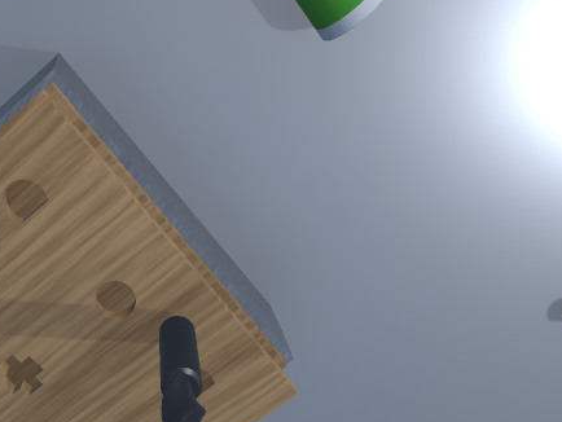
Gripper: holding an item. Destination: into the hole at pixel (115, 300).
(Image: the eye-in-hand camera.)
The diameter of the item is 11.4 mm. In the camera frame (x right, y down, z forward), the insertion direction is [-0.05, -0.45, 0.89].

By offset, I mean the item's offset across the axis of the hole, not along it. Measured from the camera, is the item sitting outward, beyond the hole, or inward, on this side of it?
Outward
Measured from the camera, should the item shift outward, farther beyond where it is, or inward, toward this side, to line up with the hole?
Inward
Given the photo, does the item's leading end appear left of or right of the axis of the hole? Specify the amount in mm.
right, 19.5 mm
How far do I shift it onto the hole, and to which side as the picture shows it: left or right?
19.5 mm to the left
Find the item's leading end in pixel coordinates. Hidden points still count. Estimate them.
x=177, y=331
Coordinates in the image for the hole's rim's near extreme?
x=115, y=280
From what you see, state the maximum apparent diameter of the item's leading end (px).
29 px
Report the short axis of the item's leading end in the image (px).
26 px
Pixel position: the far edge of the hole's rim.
x=115, y=319
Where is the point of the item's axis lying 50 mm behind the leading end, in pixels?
x=183, y=409
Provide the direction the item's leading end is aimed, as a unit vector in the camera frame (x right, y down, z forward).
[-0.05, -0.45, 0.89]
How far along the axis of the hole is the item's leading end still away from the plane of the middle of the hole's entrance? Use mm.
2.6 mm
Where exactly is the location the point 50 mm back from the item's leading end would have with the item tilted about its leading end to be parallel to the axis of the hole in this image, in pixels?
x=183, y=409
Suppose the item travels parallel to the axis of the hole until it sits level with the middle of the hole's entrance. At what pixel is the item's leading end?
x=176, y=328
